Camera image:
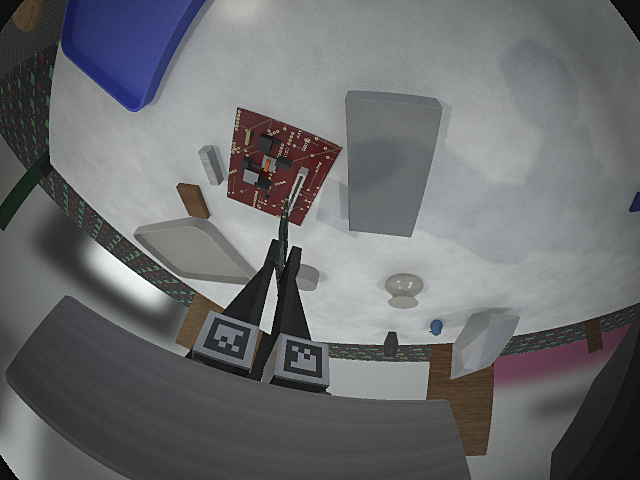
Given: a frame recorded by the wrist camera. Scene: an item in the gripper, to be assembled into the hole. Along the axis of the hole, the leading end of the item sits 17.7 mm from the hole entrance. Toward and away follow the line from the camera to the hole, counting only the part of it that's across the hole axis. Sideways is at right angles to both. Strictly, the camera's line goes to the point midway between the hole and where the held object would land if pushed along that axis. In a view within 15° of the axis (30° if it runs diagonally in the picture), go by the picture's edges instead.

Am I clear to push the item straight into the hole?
Not yet. Swing the item's tail end 11° to the left, pivoting on its leading end. Roll it 13° clockwise, as seen from its tail end. Shift the item 0.17 cm to the left and 0.12 cm away from the viewer. Then push it straight in.
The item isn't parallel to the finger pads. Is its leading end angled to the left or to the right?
Left
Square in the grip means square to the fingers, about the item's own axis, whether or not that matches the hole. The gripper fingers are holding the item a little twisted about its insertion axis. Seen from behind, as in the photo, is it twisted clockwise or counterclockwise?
Counterclockwise
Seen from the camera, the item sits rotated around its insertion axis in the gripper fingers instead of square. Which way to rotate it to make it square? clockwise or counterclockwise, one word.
clockwise
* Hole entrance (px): (292, 198)
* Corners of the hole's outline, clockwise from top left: (300, 175), (303, 177), (285, 218), (283, 217)
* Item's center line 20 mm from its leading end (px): (282, 246)
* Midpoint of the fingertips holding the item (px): (281, 259)
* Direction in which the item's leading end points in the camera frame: [0.05, -0.85, 0.52]
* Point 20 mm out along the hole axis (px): (282, 221)
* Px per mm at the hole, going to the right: 1.5
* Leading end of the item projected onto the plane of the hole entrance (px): (295, 198)
